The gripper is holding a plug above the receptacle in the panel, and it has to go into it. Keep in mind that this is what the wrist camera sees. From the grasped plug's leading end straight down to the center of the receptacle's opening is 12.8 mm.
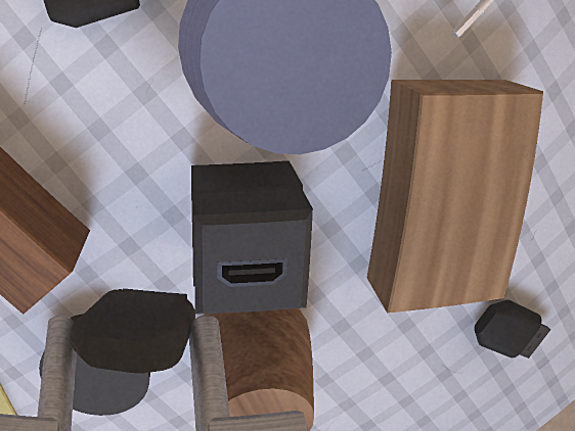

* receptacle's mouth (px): (252, 273)
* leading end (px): (154, 300)
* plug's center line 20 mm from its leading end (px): (135, 328)
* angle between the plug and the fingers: 41.4 deg
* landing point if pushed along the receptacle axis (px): (158, 272)
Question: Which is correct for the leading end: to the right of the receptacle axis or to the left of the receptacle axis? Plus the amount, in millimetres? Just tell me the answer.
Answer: 22.3 mm left
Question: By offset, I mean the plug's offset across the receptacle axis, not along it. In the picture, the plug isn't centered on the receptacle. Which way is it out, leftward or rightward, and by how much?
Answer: Leftward, 22.3 mm
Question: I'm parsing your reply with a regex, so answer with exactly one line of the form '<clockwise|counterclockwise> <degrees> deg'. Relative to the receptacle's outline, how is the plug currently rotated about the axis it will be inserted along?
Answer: clockwise 3.3 deg
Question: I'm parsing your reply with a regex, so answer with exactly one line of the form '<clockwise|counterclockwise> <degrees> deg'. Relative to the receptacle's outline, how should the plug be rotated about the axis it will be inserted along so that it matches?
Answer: counterclockwise 3.3 deg
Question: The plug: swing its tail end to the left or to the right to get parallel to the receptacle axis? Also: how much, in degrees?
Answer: 5.4 deg right
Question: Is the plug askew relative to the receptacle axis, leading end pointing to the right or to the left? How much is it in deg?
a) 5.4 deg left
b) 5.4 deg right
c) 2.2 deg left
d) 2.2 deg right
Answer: b
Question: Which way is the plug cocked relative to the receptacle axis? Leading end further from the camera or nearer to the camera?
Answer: further
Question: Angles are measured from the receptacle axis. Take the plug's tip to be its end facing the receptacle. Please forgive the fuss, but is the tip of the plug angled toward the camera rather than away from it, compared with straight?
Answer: No
